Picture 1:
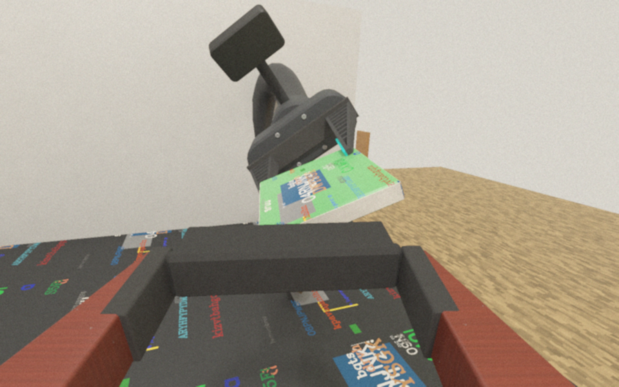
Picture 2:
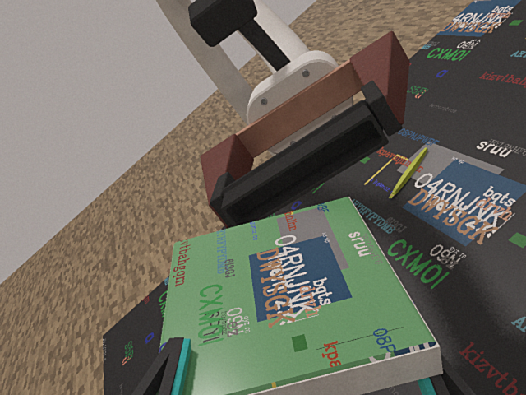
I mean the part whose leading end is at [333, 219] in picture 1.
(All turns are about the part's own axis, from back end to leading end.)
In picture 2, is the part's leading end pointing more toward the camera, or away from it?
away
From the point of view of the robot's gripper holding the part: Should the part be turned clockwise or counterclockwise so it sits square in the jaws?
clockwise
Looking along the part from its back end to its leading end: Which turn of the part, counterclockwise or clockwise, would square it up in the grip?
clockwise
